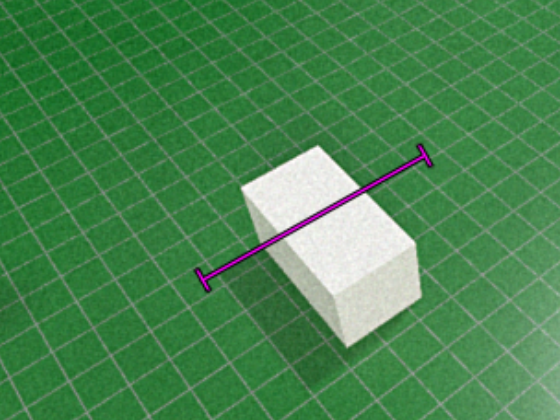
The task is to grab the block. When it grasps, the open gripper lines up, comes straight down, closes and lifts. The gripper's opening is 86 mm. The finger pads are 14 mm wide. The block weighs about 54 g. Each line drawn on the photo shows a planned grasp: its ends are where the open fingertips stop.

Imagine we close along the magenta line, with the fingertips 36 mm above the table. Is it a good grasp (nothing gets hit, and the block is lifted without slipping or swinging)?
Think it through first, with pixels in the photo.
Open fingertips: (202, 280) and (424, 155)
Way in: clear.
Between the pads: nothing. They close 4 mm short of it.
Answer: No
